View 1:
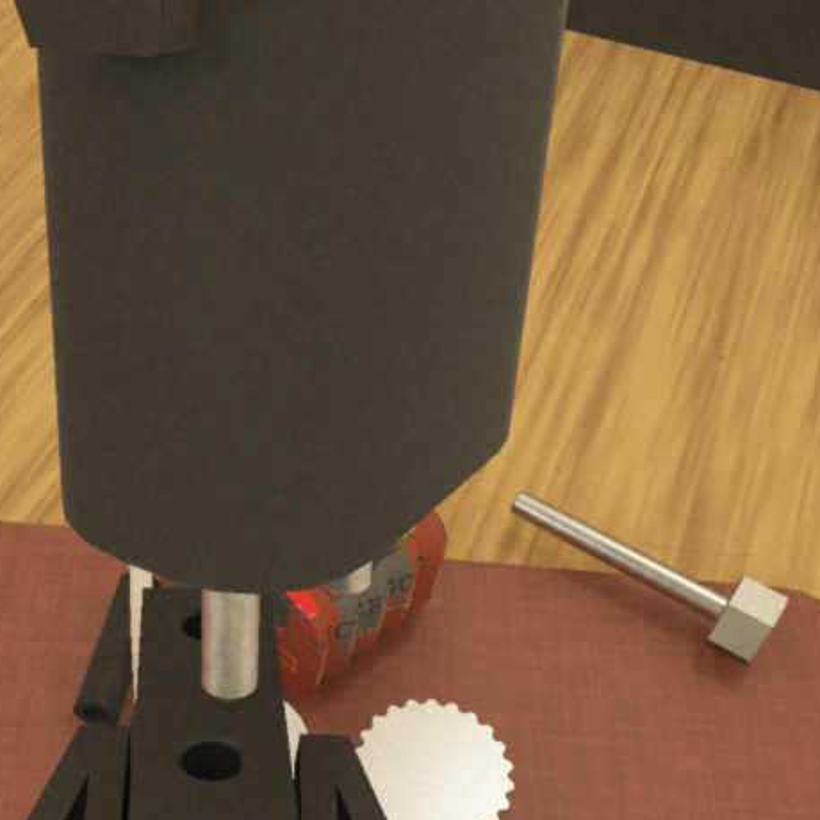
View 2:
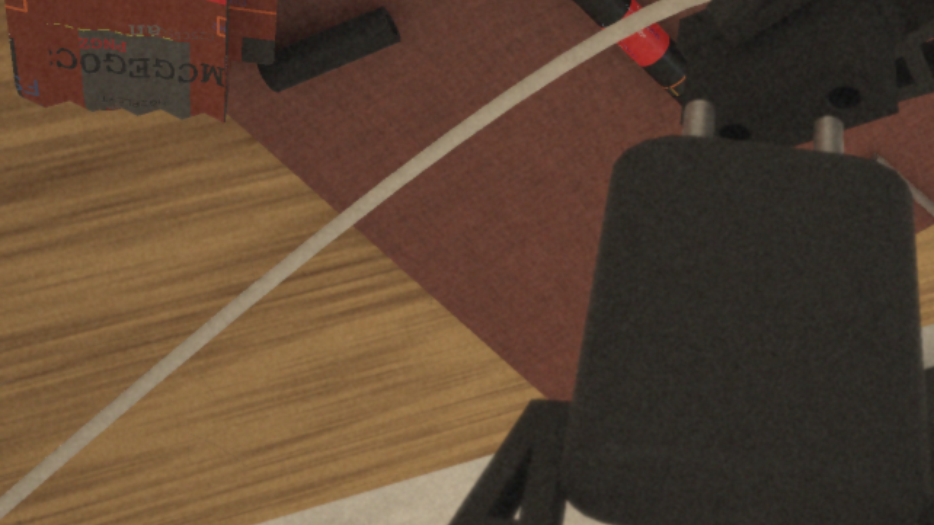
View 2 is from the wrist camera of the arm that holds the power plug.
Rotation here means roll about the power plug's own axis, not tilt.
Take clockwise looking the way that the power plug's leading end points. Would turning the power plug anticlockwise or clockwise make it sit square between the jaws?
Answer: Anticlockwise
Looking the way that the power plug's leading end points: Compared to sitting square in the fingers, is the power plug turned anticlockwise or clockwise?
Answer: Clockwise
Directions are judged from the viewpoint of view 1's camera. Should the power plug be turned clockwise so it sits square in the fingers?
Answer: No
